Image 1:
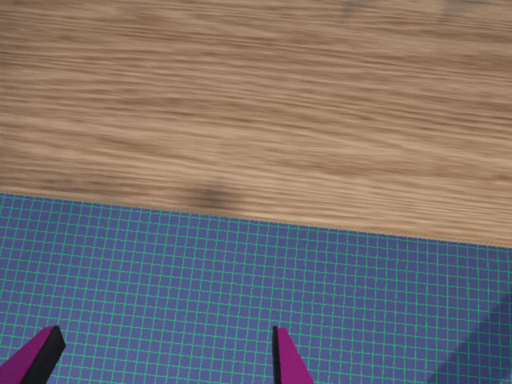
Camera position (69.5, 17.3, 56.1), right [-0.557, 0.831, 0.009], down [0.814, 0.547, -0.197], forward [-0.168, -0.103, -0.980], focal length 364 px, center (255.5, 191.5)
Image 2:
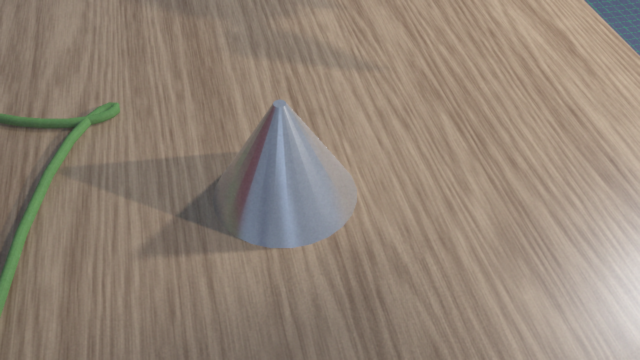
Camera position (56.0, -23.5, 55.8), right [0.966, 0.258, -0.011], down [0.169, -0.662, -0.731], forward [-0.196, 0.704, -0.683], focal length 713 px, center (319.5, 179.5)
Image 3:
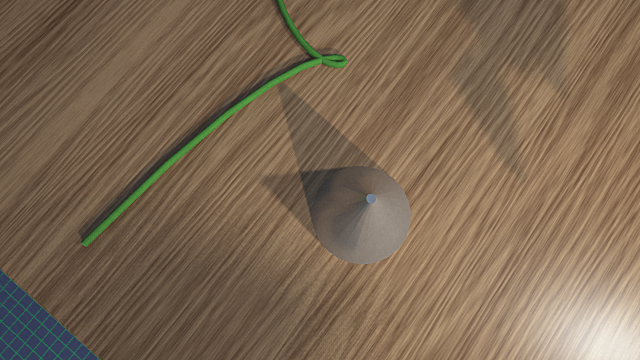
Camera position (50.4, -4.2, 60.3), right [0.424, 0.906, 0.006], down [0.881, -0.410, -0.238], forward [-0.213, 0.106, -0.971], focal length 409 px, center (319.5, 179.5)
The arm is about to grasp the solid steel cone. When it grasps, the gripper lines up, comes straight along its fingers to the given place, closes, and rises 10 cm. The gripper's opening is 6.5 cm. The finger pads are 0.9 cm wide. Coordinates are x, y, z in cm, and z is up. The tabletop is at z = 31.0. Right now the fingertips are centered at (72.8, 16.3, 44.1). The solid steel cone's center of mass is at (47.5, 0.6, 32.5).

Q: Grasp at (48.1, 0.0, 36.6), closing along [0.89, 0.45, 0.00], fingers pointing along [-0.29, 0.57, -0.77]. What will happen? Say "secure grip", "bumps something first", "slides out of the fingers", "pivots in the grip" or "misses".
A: misses
